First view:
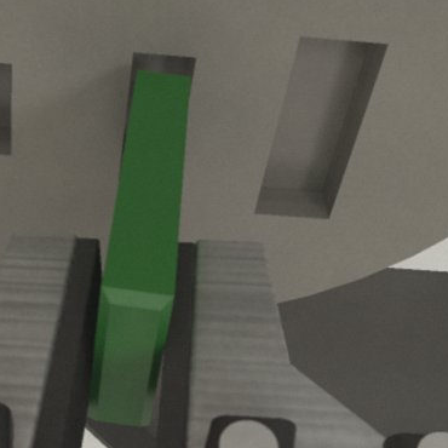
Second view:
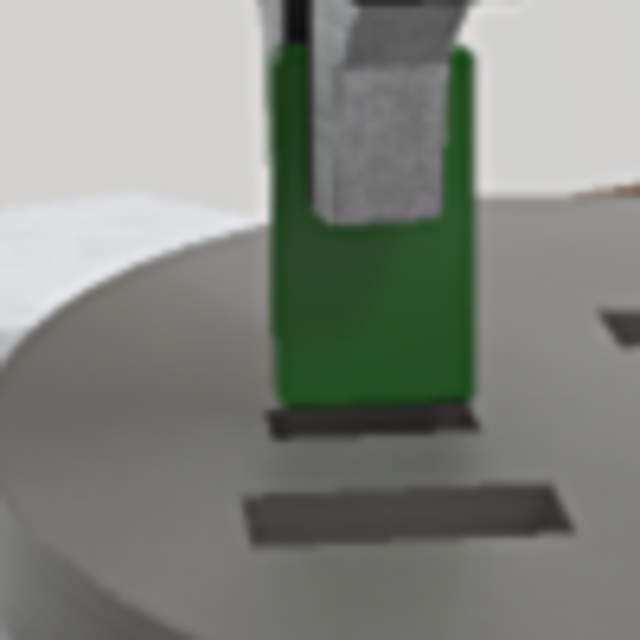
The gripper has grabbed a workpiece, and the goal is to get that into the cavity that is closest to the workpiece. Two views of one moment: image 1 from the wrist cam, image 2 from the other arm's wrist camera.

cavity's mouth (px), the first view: [155, 123]
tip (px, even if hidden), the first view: [155, 133]
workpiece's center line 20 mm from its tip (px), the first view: [141, 244]
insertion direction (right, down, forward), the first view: [0.00, -0.63, 0.77]
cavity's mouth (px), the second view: [371, 420]
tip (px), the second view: [372, 399]
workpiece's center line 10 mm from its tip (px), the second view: [371, 305]
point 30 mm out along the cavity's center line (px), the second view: [371, 141]
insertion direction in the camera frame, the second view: [0.05, 0.95, 0.32]
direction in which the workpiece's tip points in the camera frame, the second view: [0.04, 0.97, 0.23]
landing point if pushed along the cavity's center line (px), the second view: [372, 420]
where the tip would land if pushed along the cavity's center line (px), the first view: [155, 122]
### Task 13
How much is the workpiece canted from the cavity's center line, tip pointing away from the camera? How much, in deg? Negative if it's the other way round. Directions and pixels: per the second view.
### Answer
-5
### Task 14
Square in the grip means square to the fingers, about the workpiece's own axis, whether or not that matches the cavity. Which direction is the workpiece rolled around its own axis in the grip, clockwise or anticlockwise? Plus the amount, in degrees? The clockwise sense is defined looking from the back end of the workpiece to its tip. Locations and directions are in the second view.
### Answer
8 deg clockwise
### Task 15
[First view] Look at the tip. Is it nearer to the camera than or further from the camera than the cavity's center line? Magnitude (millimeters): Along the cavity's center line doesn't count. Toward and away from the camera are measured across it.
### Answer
0.1 mm nearer
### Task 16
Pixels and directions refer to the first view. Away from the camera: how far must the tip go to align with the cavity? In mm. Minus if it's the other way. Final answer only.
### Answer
0.1
